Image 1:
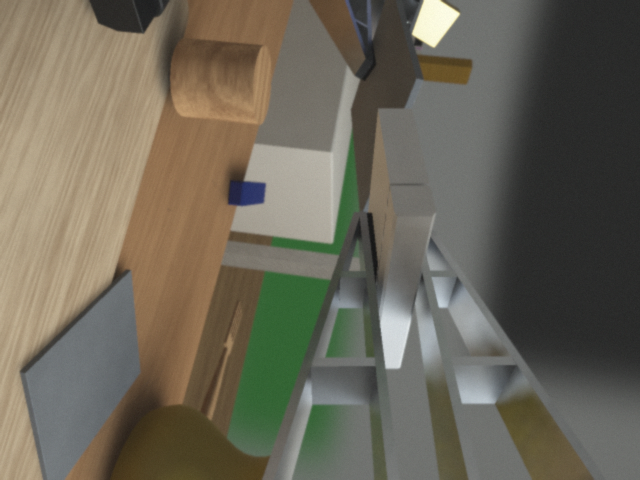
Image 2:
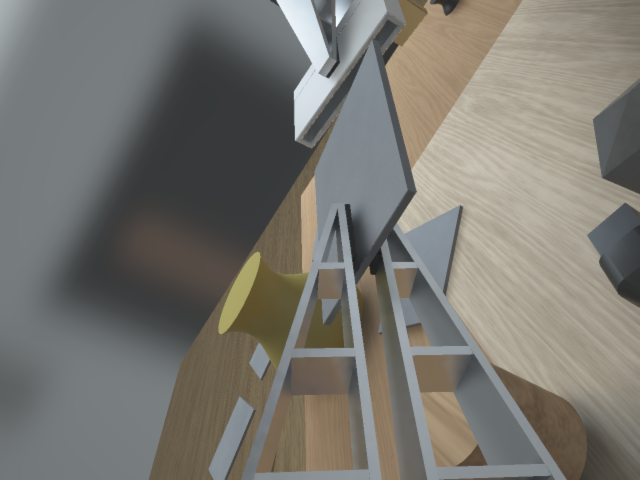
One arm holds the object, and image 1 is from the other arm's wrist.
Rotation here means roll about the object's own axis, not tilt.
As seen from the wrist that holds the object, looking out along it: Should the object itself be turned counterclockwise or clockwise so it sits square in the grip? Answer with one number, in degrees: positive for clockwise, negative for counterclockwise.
-16.6
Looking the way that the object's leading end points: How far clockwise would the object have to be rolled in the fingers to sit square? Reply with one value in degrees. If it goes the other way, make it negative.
-16.6
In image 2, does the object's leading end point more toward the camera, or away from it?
Away
